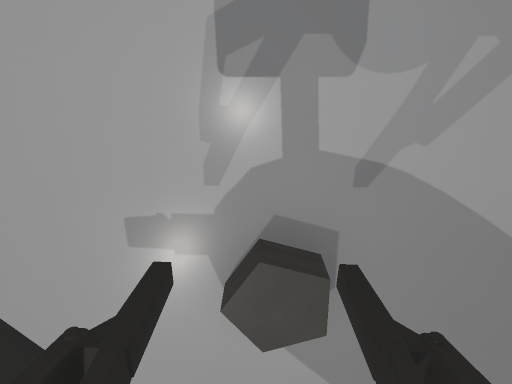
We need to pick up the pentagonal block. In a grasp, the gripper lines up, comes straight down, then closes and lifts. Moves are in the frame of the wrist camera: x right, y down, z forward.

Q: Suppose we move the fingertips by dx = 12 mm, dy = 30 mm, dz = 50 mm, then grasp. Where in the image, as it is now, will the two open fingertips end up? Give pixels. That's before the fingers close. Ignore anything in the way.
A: [212, 296] and [333, 297]

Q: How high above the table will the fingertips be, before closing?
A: 16 mm

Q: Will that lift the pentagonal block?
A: Yes.
